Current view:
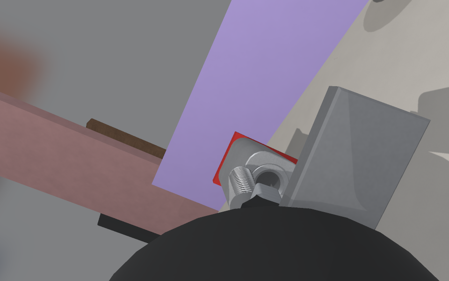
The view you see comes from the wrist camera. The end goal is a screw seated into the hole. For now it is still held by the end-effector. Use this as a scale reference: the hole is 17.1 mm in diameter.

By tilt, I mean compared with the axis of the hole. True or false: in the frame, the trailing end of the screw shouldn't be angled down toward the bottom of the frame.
True

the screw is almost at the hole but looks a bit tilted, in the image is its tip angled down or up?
its tip is angled up.

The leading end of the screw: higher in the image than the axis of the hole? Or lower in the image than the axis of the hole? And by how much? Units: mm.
Higher, 6.9 mm

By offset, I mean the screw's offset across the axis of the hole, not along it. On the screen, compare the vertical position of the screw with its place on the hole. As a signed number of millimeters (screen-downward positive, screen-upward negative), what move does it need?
+6.9 mm

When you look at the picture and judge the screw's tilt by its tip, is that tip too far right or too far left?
The tip is too far right.

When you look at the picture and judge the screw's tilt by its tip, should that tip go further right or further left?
The tip should go further left.

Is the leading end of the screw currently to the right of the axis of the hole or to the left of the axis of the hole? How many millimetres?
Left, 19.5 mm
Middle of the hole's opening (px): (268, 184)
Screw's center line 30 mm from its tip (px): (244, 196)
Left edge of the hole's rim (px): (256, 185)
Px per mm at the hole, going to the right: 1.5
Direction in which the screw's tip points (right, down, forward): [0.00, -0.21, 0.98]
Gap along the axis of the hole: 4.5 mm
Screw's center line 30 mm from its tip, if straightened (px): (251, 192)
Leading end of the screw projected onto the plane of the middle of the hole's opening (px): (239, 175)
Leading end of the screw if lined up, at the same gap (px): (270, 186)
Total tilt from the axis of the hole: 8°
